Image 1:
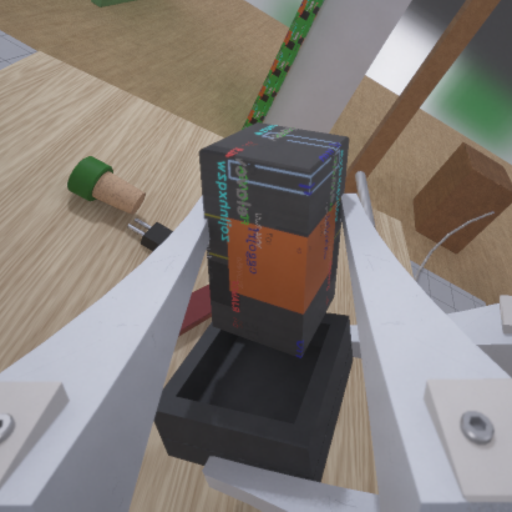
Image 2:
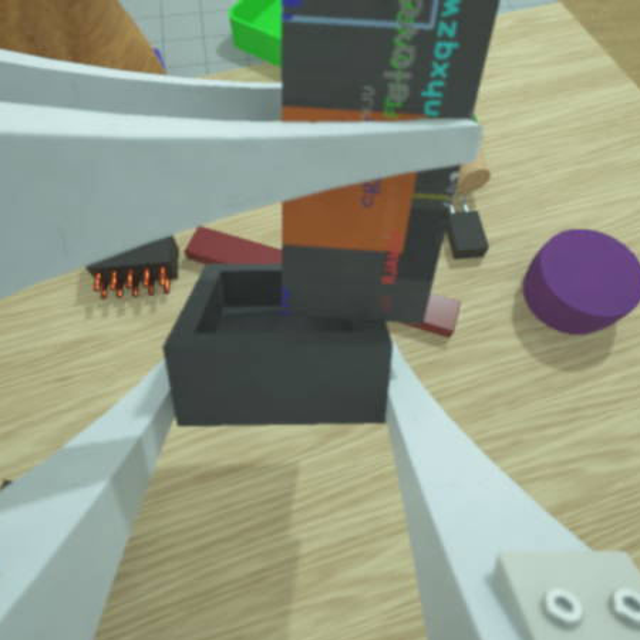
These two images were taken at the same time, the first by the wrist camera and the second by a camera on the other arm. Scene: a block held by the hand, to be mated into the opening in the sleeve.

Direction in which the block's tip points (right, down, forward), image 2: [-0.04, 0.79, 0.61]
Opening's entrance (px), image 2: (282,297)
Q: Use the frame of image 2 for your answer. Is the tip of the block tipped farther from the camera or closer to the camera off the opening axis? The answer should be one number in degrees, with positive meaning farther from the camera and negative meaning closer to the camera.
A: +9
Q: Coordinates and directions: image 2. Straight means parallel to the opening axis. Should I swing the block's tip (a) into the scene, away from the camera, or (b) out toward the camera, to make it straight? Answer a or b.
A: b
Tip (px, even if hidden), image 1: (277,311)
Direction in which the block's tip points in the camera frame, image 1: [-0.04, 0.90, 0.44]
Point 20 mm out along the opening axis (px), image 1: (249,316)
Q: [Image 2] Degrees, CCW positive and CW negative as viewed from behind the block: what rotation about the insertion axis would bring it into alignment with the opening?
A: 4°
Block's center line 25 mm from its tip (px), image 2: (360,202)
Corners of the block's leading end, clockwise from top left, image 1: (259,276), (332,298), (300,357), (215,327)
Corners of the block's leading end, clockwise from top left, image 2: (296,251), (406,258), (419,324), (284,314)
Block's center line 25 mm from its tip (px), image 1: (277,261)
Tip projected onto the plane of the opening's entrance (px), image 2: (350,296)
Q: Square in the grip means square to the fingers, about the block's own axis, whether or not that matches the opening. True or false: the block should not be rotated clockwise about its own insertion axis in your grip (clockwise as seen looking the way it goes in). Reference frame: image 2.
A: True
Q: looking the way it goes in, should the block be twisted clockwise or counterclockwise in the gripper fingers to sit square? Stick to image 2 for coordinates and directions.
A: counterclockwise
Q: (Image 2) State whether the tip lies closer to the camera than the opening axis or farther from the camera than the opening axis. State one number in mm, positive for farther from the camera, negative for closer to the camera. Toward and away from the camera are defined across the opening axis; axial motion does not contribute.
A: +1
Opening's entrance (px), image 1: (258,357)
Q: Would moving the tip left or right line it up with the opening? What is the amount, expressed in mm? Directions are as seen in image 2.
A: 20 mm left
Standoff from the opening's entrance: 4 mm
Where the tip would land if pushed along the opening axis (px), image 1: (278,319)
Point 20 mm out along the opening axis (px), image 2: (280,231)
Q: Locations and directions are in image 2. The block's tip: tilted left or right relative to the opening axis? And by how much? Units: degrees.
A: 3° left
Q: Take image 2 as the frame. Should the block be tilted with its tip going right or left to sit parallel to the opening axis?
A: Right
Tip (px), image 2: (351,283)
